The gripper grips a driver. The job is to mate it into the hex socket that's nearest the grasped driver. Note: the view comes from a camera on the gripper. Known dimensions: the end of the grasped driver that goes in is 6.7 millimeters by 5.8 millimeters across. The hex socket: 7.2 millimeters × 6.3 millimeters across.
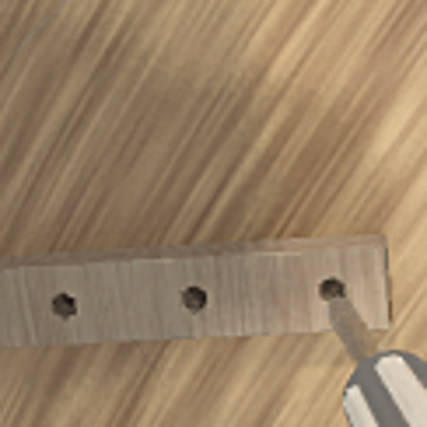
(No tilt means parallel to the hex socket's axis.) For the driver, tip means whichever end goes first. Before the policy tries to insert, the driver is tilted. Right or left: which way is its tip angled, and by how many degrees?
Left, 9 degrees
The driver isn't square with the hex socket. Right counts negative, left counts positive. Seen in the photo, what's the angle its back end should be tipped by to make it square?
9°
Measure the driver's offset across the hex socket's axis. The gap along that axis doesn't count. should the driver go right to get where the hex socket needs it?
no
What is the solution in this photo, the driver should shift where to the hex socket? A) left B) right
A
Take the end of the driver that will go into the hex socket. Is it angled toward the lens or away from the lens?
Away from the lens
